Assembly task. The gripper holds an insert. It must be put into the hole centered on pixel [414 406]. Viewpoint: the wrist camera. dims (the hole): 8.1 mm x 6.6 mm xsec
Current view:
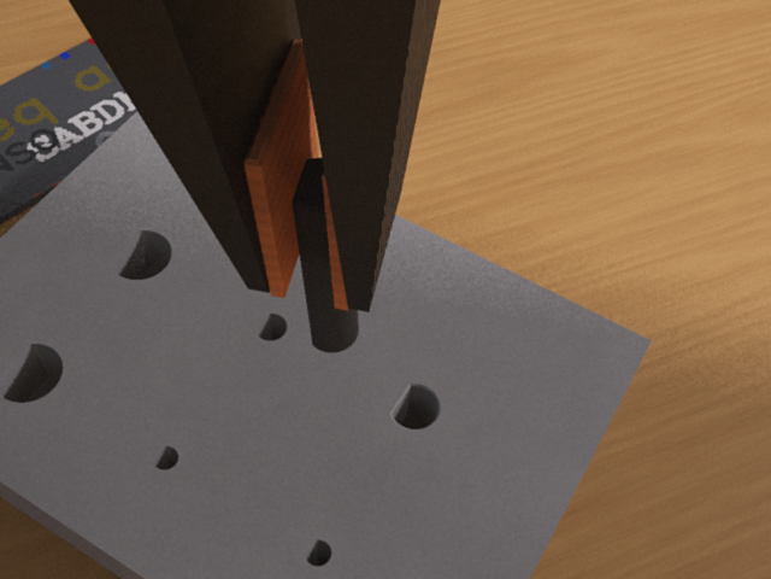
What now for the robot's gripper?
Swing the insert's rear end 2.1° right and 3.0° to the far side, pivoting on its tip. Roll it 18.5° clockwise, as seen from its rear end. Move the insert 12.9 mm right and 5.7 mm to the far side. Then guide it straight in.
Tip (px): (332, 330)
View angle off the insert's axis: 28.9°
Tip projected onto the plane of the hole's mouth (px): (334, 432)
